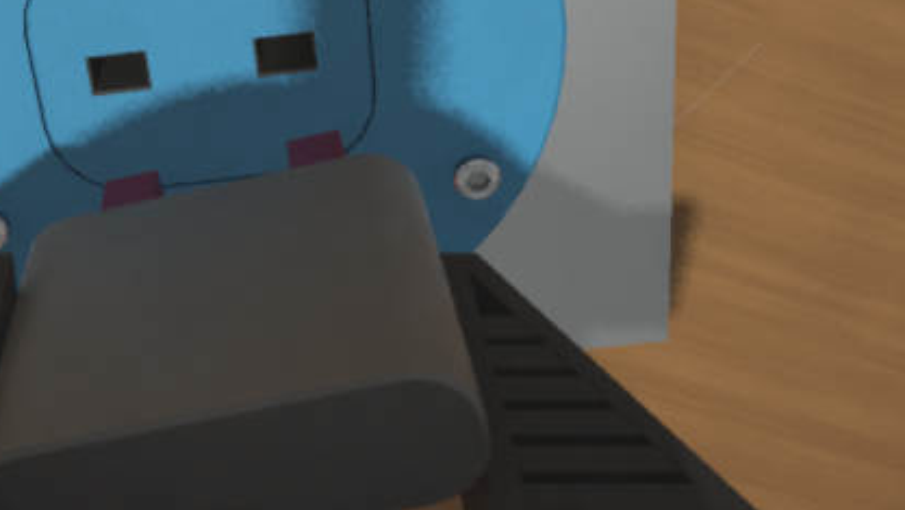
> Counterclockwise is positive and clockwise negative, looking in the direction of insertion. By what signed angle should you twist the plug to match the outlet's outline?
-7.0°
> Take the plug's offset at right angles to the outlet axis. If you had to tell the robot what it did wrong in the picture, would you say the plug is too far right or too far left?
I'd say it's too far right.
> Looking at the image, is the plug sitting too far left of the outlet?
No
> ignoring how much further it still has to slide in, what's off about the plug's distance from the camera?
it's too far
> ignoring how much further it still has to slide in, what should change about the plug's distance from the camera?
make it closer
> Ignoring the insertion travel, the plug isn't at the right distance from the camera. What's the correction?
Bring it closer to the camera.
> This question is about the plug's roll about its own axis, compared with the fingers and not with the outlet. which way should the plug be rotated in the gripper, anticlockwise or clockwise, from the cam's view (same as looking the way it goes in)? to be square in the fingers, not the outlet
clockwise
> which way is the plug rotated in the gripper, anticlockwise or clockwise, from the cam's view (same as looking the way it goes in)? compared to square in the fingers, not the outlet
anticlockwise
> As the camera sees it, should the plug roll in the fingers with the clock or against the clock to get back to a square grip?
with the clock
